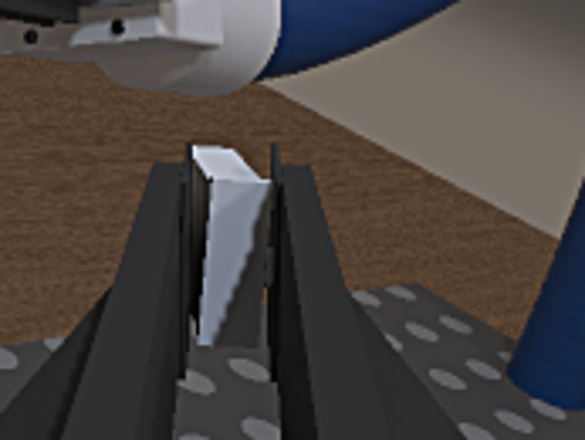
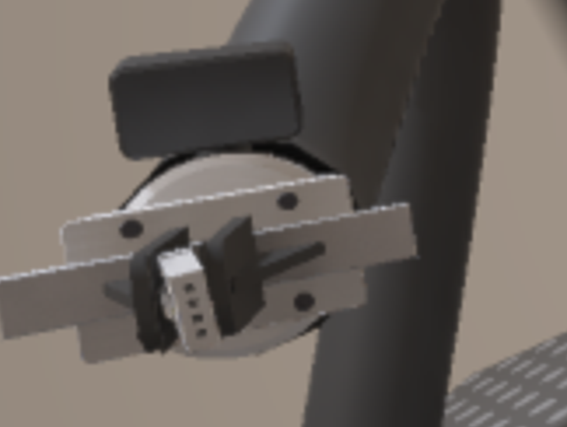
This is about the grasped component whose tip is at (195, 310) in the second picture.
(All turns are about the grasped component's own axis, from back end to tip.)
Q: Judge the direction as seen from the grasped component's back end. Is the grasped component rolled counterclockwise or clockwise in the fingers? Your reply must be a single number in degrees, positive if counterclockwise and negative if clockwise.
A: -4

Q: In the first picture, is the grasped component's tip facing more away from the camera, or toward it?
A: away
